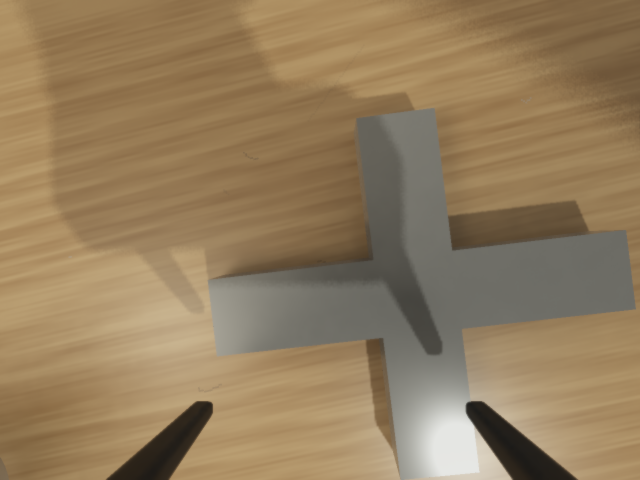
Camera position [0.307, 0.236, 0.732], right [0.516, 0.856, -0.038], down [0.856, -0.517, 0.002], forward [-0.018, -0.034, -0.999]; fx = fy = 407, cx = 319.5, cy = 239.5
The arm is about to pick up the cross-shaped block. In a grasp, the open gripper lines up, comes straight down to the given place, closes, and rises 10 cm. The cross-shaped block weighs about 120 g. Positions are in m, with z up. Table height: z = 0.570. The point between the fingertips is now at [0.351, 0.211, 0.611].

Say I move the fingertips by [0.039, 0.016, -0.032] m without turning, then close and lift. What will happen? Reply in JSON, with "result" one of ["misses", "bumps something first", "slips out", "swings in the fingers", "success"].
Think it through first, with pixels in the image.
Open fingertips: [326, 440] and [529, 441]
Their height above the table: 0.009 m
Way in: clear.
The fingers overlap it by 0.011 m from their tips.
Width at the pads: 0.027 m
Once gripped, the pads press on it about 5° from head-on.
Weight: about 120 g
Center of mass: [412, 290], 0.057 m horizontally from the middle of where it's gripped
The pads can hold that.
Answer: {"result": "success"}

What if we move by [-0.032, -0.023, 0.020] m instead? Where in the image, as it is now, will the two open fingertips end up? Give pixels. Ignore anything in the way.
[50, 378] and [344, 377]

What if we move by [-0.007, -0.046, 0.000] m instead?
[73, 463] and [319, 465]
